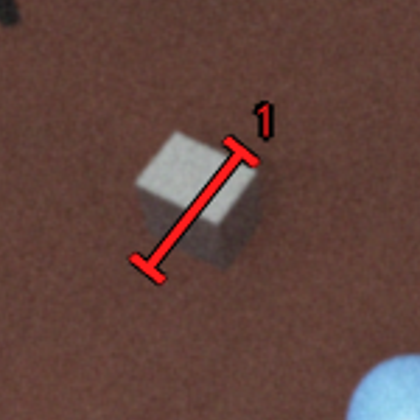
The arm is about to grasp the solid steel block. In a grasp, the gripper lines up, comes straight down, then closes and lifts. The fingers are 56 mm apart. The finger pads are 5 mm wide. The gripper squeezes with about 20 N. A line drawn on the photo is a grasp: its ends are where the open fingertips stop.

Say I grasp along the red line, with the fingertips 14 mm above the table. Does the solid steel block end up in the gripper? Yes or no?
Yes
